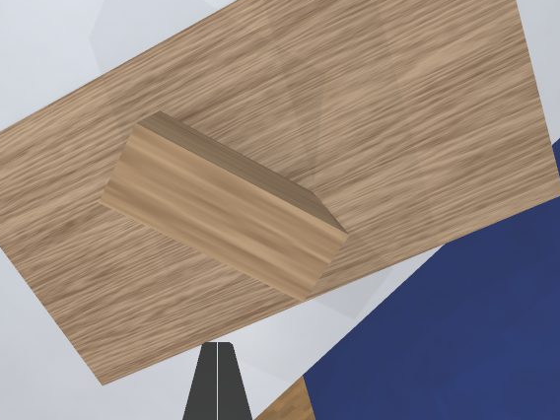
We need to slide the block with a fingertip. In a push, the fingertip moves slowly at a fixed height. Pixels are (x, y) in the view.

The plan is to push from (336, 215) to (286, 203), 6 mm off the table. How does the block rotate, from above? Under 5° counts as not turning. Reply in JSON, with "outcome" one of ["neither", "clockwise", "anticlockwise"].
{"outcome": "neither"}
